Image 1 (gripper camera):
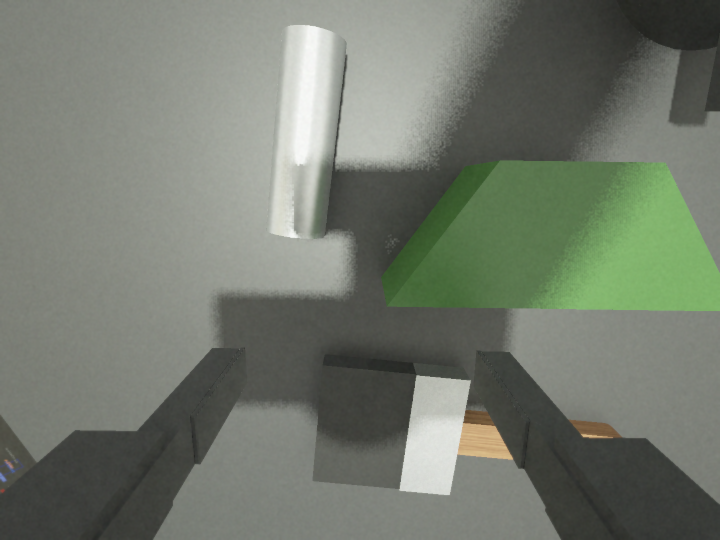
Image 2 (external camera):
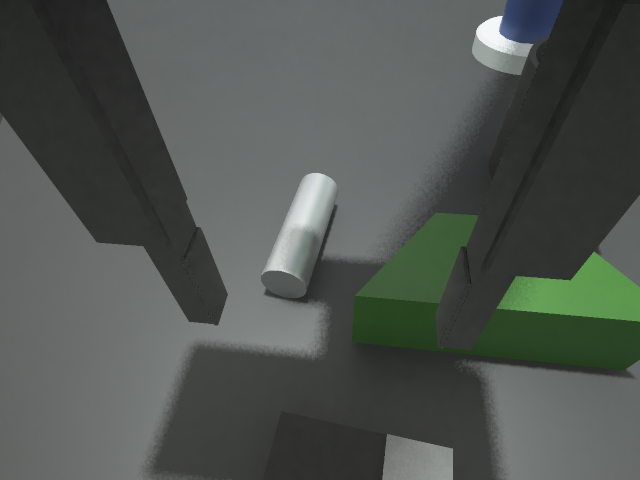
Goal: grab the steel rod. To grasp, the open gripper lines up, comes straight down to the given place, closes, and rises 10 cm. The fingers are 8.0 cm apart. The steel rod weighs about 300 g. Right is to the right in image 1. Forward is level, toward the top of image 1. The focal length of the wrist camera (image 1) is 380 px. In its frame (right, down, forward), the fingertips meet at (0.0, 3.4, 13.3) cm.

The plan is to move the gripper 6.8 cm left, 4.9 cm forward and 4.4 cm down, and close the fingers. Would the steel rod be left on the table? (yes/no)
yes

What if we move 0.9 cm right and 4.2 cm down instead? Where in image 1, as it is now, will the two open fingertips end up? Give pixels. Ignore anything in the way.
(293, 322) and (468, 324)
